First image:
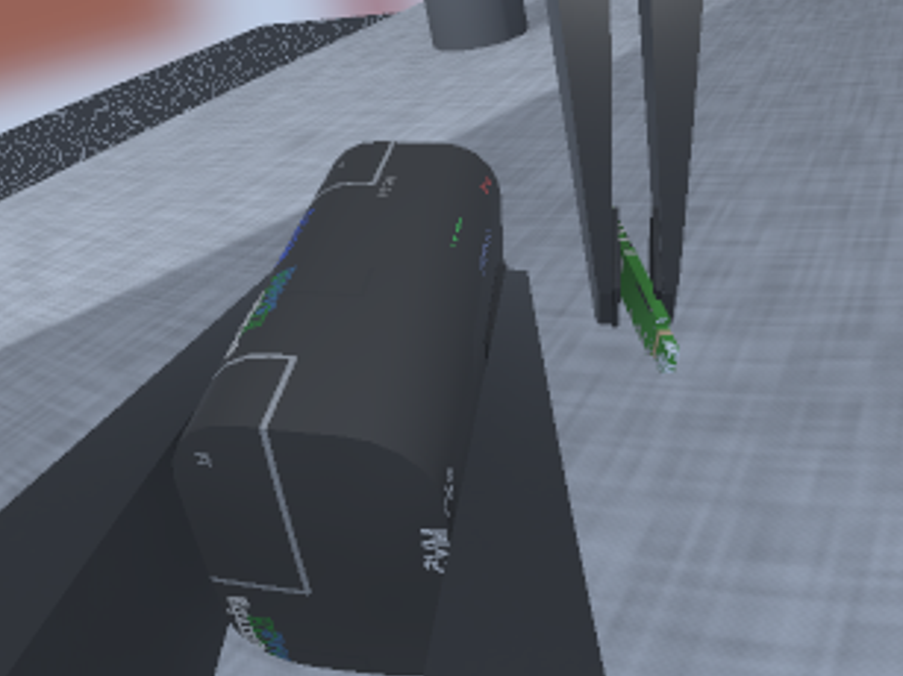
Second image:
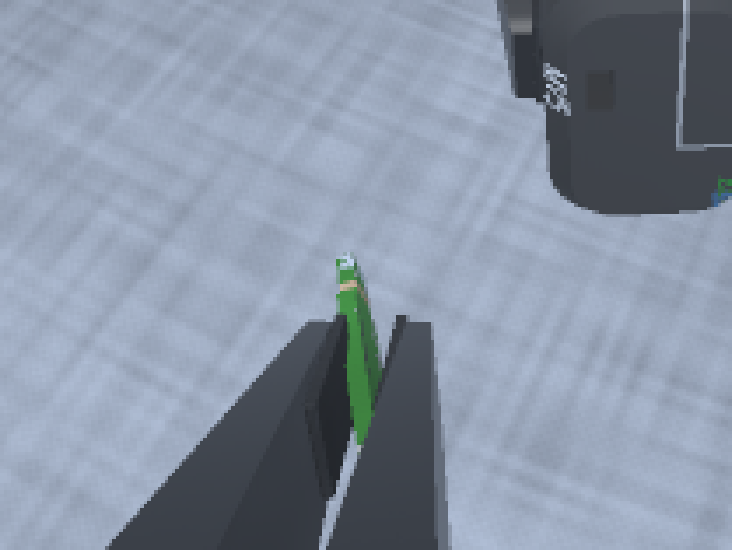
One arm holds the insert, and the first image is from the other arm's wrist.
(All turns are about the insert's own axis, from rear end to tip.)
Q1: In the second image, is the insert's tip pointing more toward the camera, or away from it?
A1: away

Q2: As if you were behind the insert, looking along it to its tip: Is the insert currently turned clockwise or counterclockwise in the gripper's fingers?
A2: counterclockwise
